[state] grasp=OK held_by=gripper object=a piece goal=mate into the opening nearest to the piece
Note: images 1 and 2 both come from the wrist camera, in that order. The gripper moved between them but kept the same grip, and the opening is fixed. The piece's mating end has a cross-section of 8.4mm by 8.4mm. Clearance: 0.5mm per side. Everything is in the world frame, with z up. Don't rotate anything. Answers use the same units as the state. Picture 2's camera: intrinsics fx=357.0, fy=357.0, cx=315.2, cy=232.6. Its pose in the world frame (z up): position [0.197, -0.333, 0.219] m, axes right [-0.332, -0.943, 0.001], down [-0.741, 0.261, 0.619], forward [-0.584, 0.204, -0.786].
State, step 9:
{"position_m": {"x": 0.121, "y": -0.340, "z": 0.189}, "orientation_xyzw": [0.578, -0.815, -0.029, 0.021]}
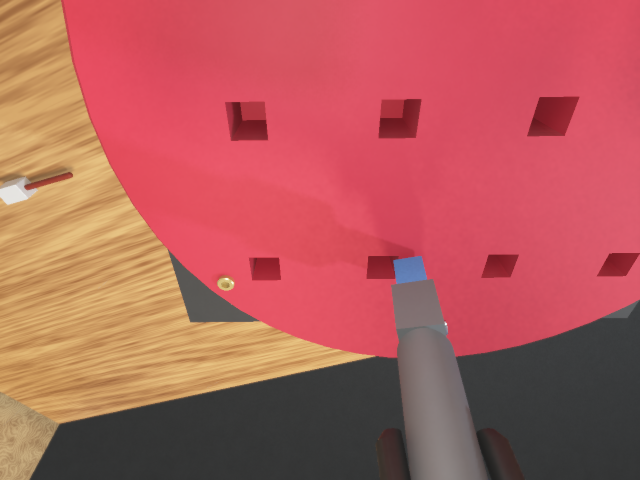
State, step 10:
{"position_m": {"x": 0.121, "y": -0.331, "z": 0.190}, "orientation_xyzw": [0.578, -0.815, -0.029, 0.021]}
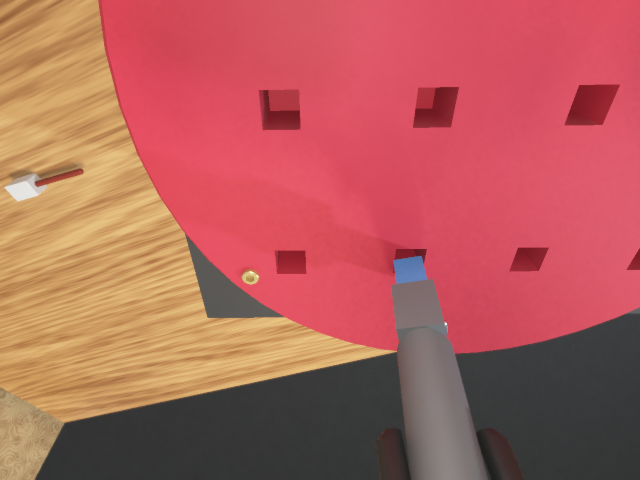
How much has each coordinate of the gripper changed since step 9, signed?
{"x": 0.000, "y": 0.009, "z": 0.001}
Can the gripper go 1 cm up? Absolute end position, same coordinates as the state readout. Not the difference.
{"x": 0.121, "y": -0.331, "z": 0.200}
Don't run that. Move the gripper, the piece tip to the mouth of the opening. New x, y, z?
{"x": 0.123, "y": -0.332, "z": 0.189}
